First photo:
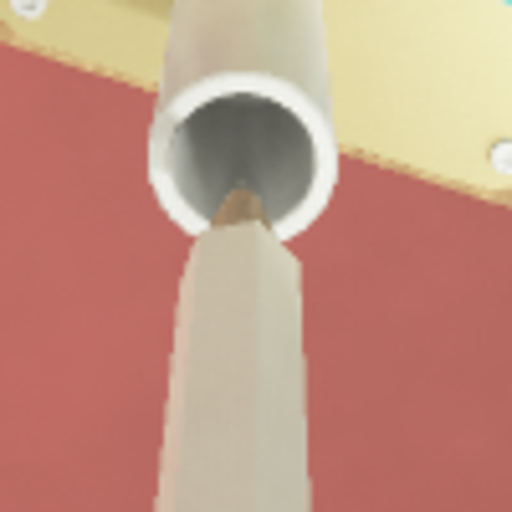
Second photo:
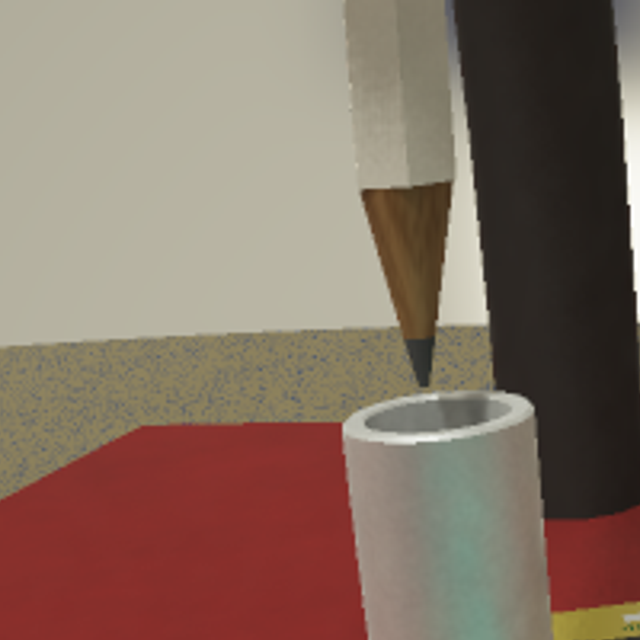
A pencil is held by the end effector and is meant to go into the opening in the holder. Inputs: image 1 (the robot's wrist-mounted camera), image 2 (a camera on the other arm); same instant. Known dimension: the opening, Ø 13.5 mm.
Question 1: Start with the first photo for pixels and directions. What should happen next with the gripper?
It's lined up and straight, so slide it straight in.
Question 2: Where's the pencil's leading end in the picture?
(242, 183)
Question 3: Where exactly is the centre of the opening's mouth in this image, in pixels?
(242, 162)
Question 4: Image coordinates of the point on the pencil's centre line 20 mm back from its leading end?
(239, 282)
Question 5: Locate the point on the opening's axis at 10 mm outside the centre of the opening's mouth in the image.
(240, 207)
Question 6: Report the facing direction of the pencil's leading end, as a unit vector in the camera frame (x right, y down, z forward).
[0.06, -0.24, 0.97]
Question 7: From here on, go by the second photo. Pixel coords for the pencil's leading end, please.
(424, 386)
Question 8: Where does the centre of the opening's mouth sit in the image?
(437, 412)
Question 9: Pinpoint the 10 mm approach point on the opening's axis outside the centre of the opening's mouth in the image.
(427, 304)
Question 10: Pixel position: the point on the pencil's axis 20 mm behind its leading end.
(404, 165)
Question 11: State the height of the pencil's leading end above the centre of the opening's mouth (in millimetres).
2.5
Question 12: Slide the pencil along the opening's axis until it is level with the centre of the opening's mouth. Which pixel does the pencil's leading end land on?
(426, 413)
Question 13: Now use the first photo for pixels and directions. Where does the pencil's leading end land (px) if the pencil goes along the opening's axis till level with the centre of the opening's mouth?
(243, 172)
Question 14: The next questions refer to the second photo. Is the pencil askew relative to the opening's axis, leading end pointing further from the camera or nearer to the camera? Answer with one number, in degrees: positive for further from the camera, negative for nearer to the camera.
0.0
